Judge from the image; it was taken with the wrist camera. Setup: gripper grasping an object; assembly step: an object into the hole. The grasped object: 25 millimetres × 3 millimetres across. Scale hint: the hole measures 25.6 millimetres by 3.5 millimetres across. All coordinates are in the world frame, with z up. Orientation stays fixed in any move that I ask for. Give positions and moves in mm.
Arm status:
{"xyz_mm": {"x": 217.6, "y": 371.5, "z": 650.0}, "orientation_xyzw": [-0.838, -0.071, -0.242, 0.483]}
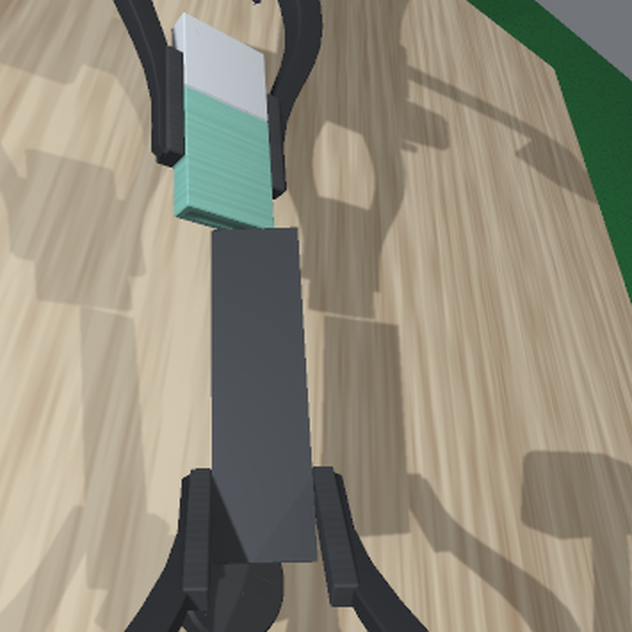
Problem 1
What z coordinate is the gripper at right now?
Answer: 650.0 mm
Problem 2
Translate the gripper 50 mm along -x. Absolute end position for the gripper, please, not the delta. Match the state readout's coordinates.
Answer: {"x": 167.6, "y": 371.5, "z": 650.0}
